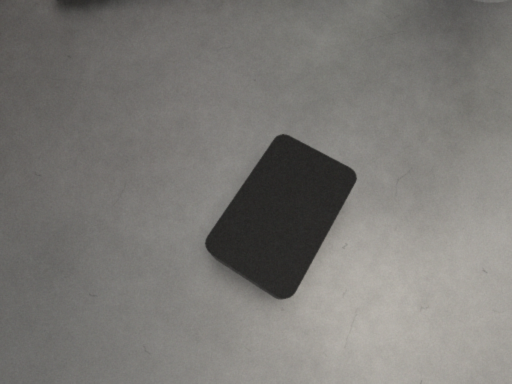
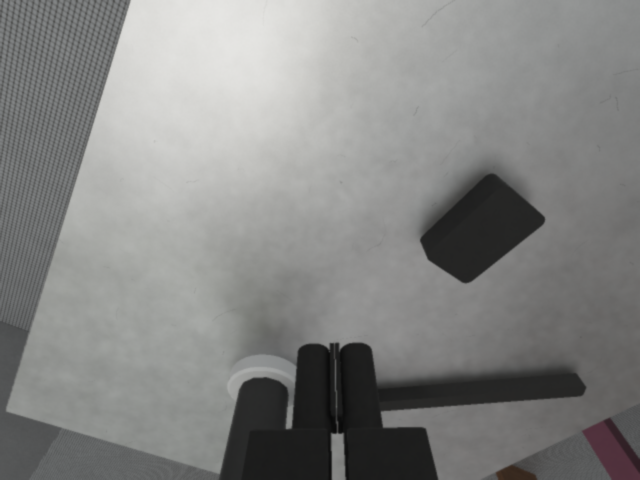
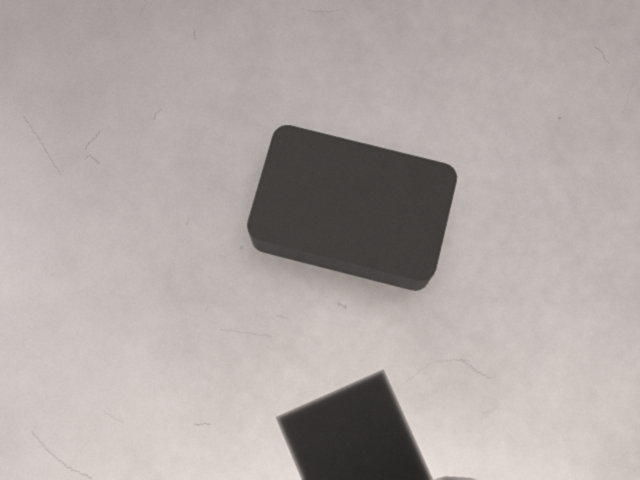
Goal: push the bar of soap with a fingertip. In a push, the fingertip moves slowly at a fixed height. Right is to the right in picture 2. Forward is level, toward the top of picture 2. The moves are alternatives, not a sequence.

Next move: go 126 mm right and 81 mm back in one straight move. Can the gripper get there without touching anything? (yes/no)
yes

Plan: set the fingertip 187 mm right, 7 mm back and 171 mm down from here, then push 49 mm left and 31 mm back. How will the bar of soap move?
It slides along with almost no turn.

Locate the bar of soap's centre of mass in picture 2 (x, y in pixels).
(478, 231)

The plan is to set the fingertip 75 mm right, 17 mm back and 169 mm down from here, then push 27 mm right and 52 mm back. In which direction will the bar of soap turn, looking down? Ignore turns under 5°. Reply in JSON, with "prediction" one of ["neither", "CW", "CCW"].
{"prediction": "CCW"}

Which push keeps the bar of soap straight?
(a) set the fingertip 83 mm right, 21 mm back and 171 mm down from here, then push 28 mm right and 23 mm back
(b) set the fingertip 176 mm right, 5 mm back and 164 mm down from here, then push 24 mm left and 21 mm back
(b)

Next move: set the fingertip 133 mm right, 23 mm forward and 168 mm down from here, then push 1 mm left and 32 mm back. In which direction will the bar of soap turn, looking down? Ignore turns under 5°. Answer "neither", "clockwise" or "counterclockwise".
neither

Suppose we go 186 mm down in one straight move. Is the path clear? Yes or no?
No
